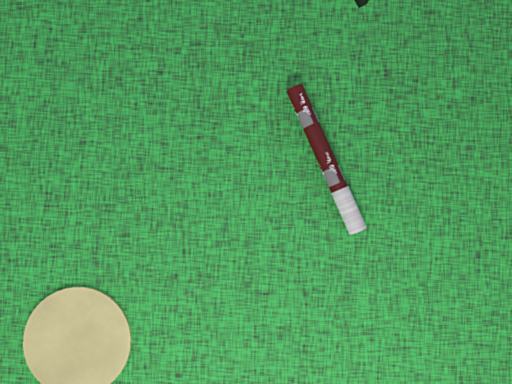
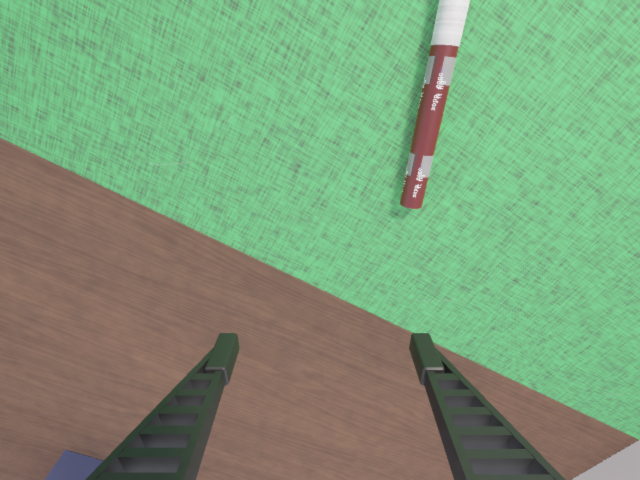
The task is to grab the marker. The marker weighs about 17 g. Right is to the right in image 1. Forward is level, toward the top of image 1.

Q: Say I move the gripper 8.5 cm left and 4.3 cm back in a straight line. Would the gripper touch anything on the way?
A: No
